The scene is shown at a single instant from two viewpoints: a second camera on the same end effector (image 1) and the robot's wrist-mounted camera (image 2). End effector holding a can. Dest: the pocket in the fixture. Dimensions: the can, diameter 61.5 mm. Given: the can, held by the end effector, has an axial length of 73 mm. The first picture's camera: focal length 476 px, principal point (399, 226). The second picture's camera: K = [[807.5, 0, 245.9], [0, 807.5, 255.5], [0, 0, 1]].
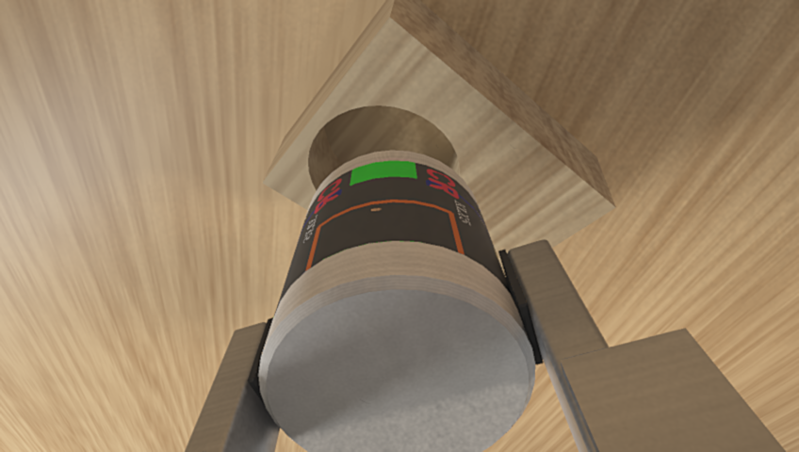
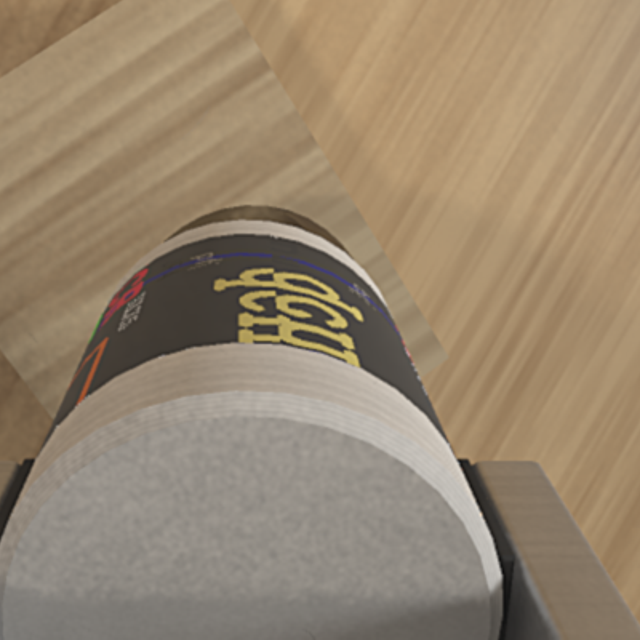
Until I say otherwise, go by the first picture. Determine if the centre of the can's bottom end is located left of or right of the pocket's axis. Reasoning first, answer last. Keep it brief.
Leading end at (394, 230), pocket at (383, 174)
Gap along the axis ≈ 34.5 mm
Pushed straight in, it lands at (402, 172)
Its miss has a component of 18.1 px right
Scale that way ≈ 2.45 px/mm
Offset = 18.1 / 2.45 = 7.4 mm
Answer: Right
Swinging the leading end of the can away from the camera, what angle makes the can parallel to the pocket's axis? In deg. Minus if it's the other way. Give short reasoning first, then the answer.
If it were straight, the can would be seen about 44° from end-on
It's seen about 30° from end-on
Its tail end leans 44 - 30 = 14° closer to the camera, so its leading end points farther from the camera
Answer: -14
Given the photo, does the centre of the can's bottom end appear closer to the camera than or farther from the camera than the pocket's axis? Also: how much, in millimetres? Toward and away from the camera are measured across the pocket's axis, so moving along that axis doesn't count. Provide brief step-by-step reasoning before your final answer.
The first picture: leading end at (394, 230), pocket at (383, 174)
The second picture: leading end at (246, 362), pocket at (251, 331)
Let g be the gap along the axis, d the offset away from the first picture's camera, and s the offset to the right in the first picture
s ≈ 7.4 mm
In the first picture it looks 18.8 mm out along the axis: 0.61 g + 0.79 d - 0.02 s = 18.8
In the second picture it looks -5.1 mm across the axis (right is positive): 0.92 d - 0.39 s = -5.1
Solving: g = 34.2 mm, d = -2.4 mm
Answer: Closer, 2.4 mm
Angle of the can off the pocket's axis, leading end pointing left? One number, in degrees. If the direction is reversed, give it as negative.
4
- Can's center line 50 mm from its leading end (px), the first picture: (396, 324)
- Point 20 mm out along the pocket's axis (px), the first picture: (377, 205)
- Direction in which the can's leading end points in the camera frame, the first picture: [-0.02, -0.49, 0.87]
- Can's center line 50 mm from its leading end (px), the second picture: (246, 513)
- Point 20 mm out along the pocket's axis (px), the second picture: (268, 349)
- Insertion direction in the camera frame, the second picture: [-0.18, -0.12, 0.98]
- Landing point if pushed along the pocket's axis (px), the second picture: (221, 327)
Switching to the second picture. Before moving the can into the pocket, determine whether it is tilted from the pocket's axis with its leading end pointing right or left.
Right
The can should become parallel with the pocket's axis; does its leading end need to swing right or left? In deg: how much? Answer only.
Left, 10°
